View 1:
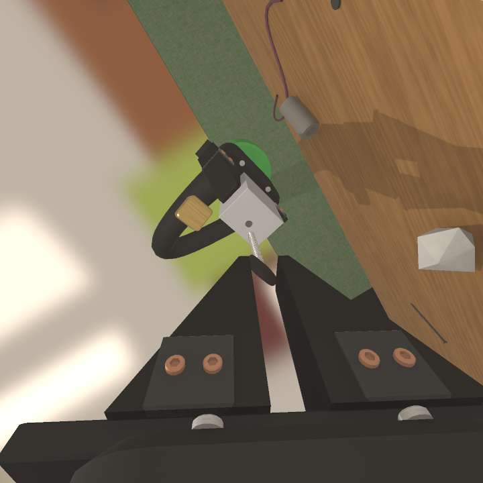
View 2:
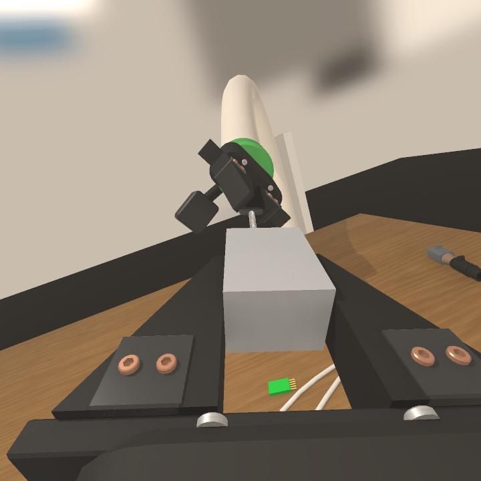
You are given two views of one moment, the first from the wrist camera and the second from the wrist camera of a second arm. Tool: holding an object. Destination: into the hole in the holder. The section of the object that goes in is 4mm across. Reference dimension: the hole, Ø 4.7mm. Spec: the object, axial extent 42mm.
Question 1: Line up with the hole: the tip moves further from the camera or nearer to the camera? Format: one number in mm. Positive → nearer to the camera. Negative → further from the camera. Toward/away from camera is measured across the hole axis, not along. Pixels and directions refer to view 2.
+1
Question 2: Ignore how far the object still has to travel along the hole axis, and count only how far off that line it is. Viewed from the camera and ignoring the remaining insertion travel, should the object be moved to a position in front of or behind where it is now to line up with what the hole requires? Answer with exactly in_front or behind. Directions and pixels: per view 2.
in_front
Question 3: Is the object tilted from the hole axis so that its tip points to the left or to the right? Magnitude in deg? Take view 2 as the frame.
1° left
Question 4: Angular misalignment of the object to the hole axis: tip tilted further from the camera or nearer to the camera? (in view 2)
nearer
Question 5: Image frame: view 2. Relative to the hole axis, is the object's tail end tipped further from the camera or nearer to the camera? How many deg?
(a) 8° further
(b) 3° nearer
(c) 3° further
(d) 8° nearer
c
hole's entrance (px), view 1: [248, 223]
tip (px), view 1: [250, 234]
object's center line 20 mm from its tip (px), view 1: [256, 251]
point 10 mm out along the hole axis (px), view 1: [250, 230]
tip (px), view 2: [253, 230]
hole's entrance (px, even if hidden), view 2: [263, 246]
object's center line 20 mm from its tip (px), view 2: [252, 218]
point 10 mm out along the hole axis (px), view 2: [261, 237]
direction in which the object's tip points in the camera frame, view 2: [0.00, 0.41, -0.91]
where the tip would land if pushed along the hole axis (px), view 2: [257, 250]
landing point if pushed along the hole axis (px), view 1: [248, 218]
